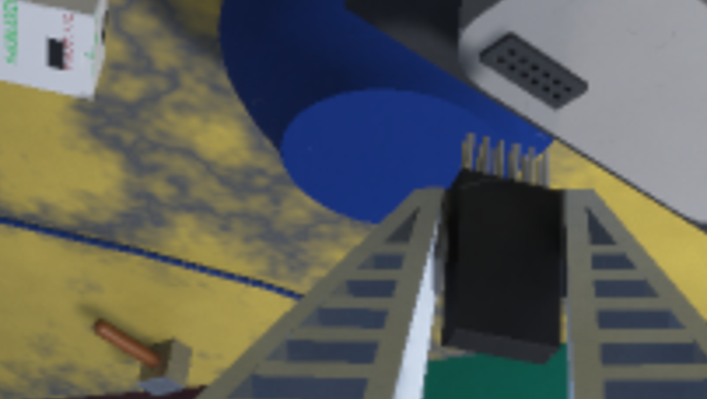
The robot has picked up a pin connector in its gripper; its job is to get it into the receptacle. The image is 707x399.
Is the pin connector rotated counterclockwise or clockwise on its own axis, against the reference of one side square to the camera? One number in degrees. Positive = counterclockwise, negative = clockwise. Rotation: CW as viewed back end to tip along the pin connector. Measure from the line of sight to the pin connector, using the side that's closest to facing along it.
-20.3
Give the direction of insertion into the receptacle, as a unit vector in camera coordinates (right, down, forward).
[0.01, -0.77, 0.64]
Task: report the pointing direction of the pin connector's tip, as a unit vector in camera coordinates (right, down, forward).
[0.00, -0.79, 0.62]
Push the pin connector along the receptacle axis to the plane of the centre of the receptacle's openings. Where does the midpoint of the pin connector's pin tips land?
[508, 90]
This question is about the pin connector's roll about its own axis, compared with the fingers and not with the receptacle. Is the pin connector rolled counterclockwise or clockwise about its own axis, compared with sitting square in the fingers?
clockwise
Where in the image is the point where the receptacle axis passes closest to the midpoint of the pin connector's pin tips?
[532, 132]
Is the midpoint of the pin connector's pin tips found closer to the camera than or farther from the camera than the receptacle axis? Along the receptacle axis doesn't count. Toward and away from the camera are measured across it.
farther
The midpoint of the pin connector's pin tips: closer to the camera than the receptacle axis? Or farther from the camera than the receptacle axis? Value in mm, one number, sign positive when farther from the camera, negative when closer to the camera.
4
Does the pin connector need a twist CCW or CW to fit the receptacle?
It needs a 22.4° twist CW.
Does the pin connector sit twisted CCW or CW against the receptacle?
It sits twisted 22.4° CCW.
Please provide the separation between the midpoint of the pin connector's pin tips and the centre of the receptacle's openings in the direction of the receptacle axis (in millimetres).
12 mm
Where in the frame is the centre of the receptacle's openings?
[534, 75]
